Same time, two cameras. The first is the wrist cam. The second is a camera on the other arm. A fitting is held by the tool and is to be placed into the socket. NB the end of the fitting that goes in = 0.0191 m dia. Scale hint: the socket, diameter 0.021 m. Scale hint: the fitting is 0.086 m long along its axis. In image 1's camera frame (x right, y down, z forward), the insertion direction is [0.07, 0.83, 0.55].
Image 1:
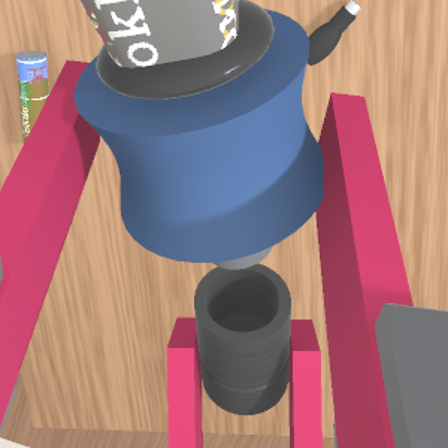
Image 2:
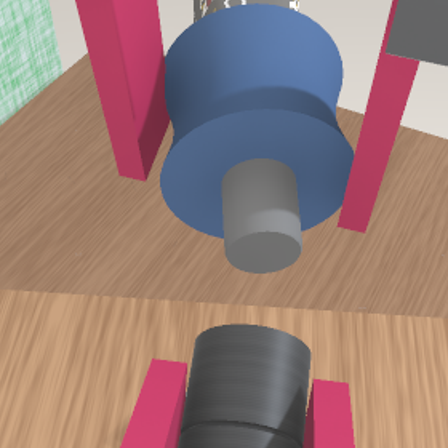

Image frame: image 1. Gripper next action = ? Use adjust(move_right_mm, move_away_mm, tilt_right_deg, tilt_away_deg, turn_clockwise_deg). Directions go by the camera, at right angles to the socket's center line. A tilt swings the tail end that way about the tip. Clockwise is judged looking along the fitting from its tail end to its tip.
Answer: adjust(0.3, 2.0, 10, -1, 0)
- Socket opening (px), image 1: (242, 299)
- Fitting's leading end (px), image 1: (239, 241)
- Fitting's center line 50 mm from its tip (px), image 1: (193, 77)
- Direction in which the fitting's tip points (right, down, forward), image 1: [0.23, 0.83, 0.51]
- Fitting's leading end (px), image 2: (263, 253)
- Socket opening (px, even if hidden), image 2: (252, 351)
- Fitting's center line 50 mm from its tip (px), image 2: (252, 97)
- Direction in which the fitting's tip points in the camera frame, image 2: [0.05, 0.92, -0.38]
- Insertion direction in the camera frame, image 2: [-0.12, 0.92, -0.37]
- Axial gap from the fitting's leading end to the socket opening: 25 mm
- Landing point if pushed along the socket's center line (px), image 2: (252, 347)
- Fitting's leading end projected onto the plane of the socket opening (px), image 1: (241, 305)
